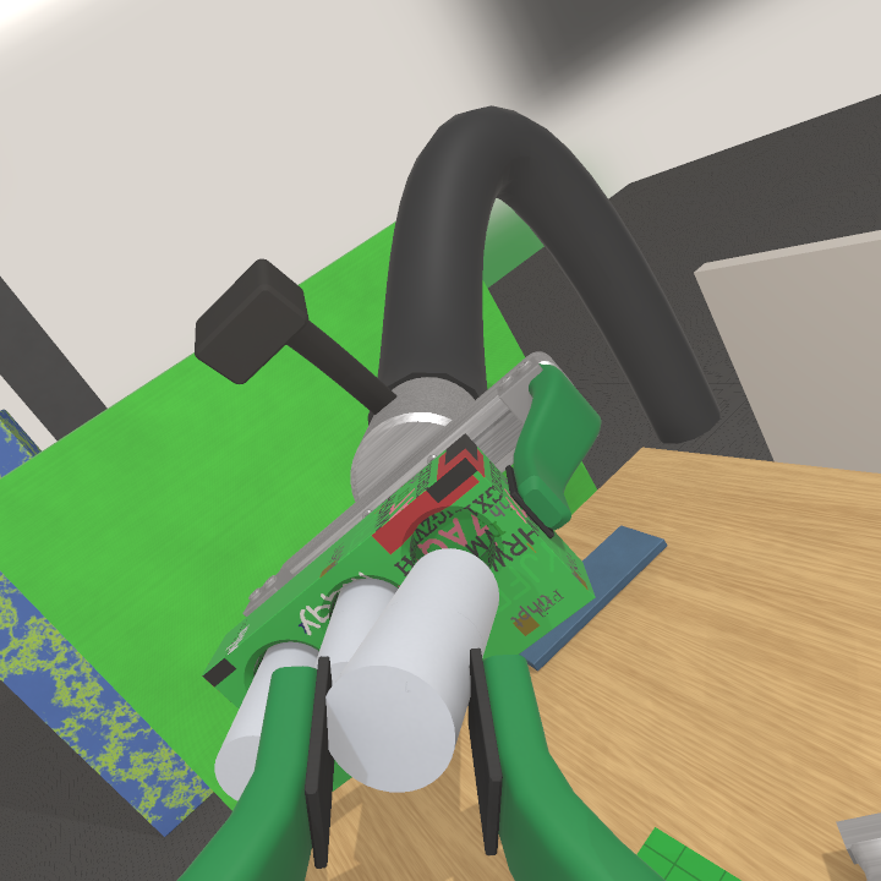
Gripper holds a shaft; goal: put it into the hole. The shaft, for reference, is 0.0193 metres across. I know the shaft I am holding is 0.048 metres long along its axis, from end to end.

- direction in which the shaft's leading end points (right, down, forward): [0.20, -0.19, 0.96]
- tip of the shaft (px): (452, 593)

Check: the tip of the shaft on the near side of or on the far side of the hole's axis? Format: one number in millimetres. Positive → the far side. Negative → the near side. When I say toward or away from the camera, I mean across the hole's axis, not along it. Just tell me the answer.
-6.4

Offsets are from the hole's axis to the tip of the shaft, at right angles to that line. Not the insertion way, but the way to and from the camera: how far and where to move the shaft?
6.4 mm farther from the camera
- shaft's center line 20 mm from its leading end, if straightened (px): (450, 649)
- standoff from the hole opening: 31.5 mm
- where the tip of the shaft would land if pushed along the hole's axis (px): (454, 530)
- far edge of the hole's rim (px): (451, 593)
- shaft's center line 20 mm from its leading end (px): (430, 638)
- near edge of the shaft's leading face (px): (454, 548)

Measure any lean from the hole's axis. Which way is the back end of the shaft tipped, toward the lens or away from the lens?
Toward the lens

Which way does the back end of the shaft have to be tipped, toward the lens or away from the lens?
Away from the lens
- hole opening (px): (452, 554)

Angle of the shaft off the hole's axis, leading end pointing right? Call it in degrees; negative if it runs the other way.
10
